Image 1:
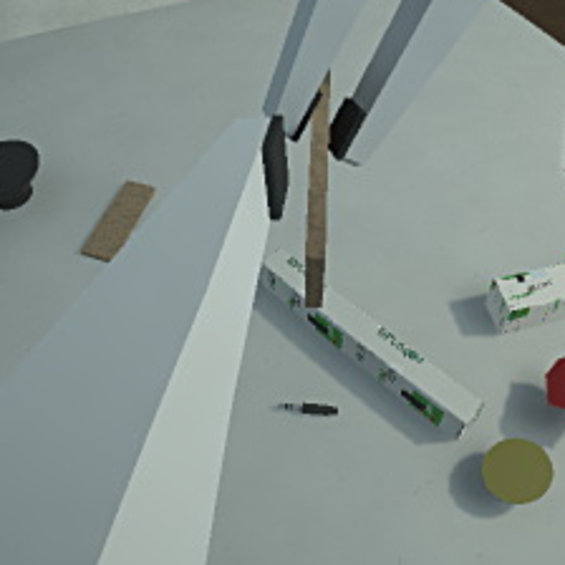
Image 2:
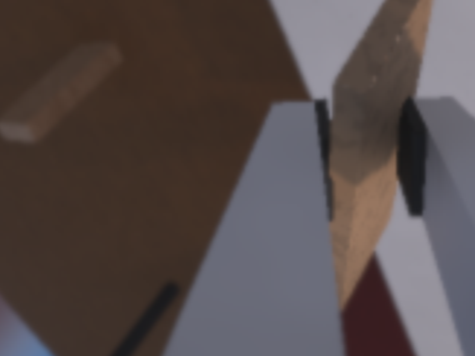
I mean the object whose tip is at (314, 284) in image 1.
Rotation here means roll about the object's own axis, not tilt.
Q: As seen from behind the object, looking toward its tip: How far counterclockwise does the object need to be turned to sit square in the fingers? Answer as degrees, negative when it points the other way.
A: 30

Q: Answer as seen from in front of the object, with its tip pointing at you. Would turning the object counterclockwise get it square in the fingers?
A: No

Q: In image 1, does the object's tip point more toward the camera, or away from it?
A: Toward

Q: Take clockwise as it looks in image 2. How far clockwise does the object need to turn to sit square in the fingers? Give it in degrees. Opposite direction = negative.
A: -30

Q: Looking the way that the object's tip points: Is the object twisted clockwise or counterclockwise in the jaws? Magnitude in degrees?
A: Clockwise, 30 degrees
